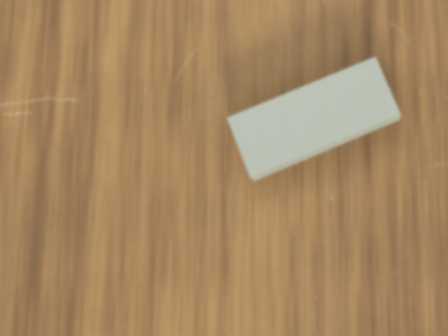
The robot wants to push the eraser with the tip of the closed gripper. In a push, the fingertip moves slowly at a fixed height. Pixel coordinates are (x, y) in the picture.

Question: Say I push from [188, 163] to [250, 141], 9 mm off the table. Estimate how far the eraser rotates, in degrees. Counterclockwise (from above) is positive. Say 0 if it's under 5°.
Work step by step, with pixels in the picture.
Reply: In the picture, it goes mostly right.
The center of mass is at [314, 118].
The push's line passes through the center of mass.
Pushing right, through the center of mass, slides it with almost no turn.
Answer: 0
